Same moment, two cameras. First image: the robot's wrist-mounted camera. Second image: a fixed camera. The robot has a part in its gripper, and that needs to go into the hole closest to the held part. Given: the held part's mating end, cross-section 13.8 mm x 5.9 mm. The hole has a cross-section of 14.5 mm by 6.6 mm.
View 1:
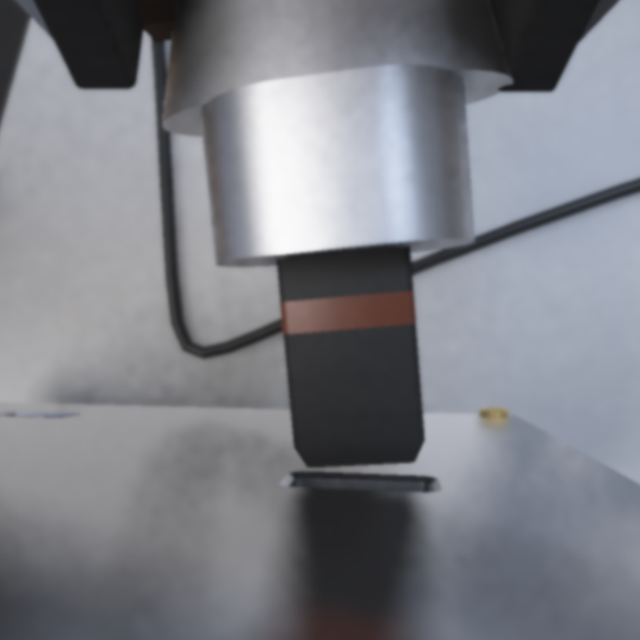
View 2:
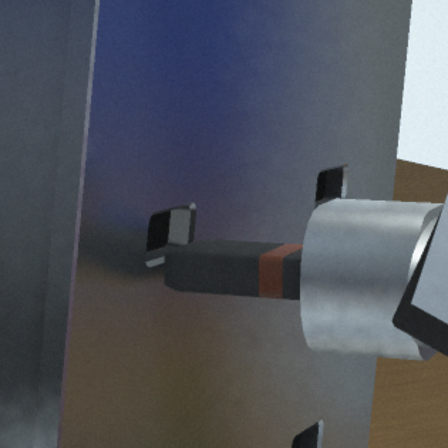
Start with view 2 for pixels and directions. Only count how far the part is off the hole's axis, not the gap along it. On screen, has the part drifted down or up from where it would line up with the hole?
Down
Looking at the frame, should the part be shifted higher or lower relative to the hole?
Higher
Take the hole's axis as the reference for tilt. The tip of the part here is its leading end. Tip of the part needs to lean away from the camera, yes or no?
Yes
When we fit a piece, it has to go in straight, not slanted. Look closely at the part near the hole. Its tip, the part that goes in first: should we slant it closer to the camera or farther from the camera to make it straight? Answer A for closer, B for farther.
B
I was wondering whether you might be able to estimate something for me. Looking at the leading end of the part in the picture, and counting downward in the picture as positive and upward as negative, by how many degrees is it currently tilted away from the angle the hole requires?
+7°
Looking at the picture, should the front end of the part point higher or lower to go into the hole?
higher
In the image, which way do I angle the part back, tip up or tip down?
Tip up
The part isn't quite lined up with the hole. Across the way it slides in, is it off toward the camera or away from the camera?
away
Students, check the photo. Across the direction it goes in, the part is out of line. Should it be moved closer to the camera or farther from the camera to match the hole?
Closer
